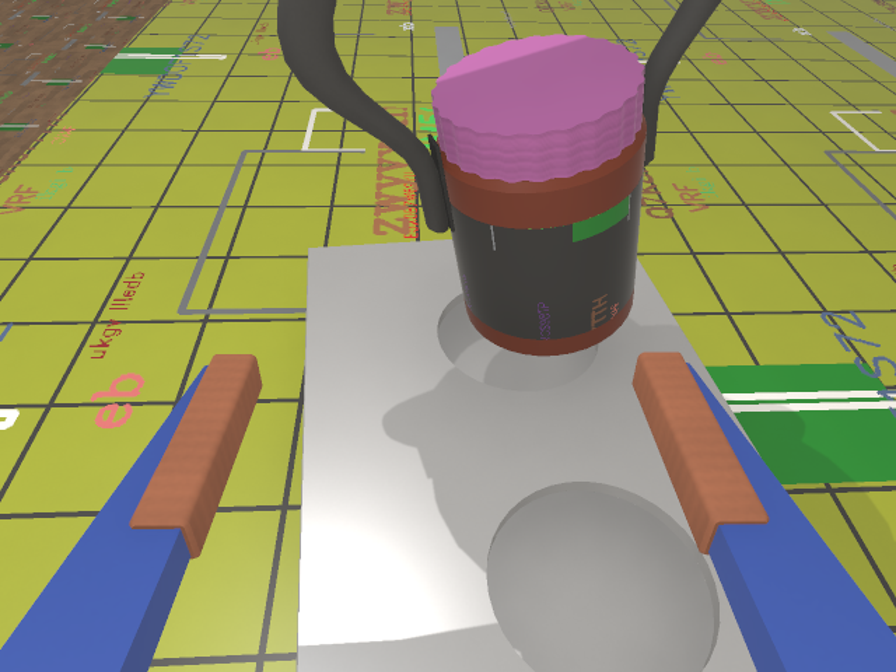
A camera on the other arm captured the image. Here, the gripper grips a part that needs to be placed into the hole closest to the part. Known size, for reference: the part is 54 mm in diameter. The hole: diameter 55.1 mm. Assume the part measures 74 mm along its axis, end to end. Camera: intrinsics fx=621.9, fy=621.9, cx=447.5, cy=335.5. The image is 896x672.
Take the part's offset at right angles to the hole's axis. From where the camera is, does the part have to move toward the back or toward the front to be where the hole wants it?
front

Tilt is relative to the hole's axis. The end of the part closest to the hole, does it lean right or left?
It leans right.

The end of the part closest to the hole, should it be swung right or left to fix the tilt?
It should be swung left.

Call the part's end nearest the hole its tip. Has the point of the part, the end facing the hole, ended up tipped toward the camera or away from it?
Away from it

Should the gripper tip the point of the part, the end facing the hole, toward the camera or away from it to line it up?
Toward the camera

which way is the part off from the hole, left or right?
right

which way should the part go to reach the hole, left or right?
left

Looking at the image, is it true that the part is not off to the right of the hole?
No
